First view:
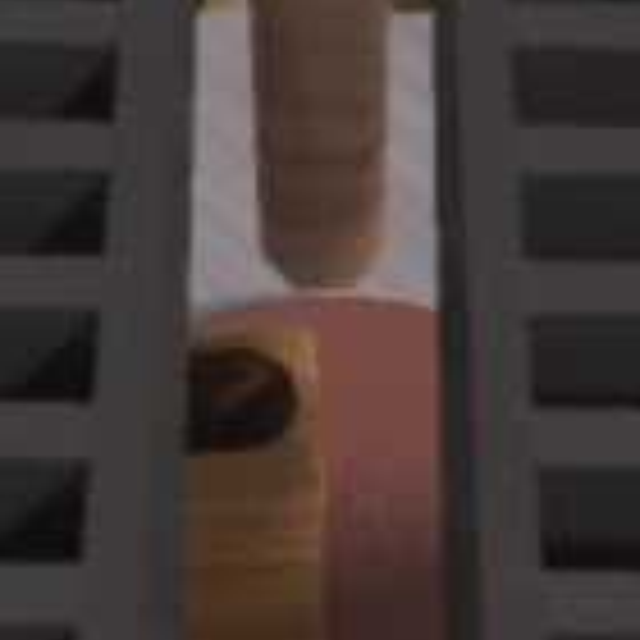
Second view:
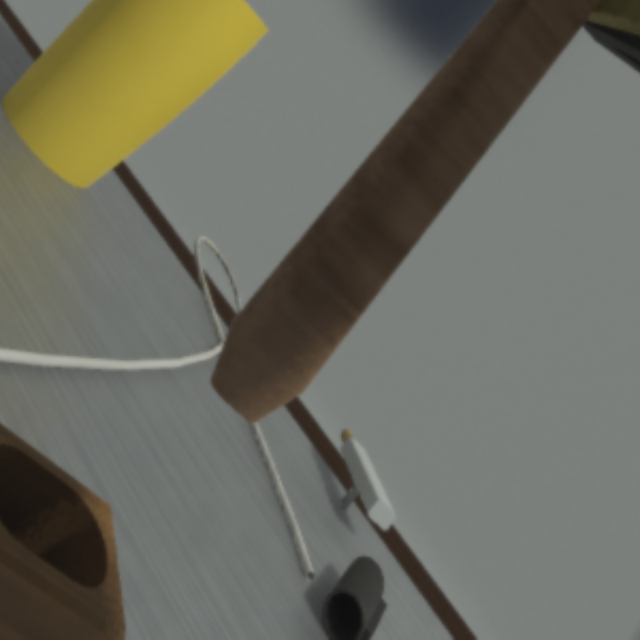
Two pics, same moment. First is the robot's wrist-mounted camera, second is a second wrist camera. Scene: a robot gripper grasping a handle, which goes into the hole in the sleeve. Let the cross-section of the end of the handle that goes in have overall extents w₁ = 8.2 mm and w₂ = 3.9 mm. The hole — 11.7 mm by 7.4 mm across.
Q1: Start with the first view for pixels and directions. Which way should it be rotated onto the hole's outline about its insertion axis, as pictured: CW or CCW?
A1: CCW
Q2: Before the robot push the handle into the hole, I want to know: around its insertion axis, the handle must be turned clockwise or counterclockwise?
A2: Counterclockwise
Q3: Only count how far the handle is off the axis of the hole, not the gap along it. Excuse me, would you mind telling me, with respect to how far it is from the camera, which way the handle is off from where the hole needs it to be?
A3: Too far from the camera
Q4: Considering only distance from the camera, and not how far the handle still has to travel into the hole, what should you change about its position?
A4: Move it closer to the camera
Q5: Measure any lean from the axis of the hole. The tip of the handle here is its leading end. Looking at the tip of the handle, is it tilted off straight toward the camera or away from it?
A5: Toward
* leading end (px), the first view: (322, 274)
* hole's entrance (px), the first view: (211, 400)
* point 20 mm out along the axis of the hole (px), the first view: (203, 269)
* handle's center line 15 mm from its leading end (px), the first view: (320, 147)
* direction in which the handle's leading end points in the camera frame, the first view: [0.03, 0.68, 0.74]
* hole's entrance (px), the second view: (47, 513)
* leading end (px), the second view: (231, 401)
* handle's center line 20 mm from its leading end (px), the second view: (396, 194)
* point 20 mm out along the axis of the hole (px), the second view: (265, 276)
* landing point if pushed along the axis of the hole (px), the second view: (120, 527)
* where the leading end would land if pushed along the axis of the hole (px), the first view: (321, 347)
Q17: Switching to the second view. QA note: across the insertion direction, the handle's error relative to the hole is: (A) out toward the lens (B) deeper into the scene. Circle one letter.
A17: B
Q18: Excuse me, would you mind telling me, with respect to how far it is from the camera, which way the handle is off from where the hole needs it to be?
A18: Too far from the camera
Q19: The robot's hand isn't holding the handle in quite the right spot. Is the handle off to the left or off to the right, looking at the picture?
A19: It's off to the right.
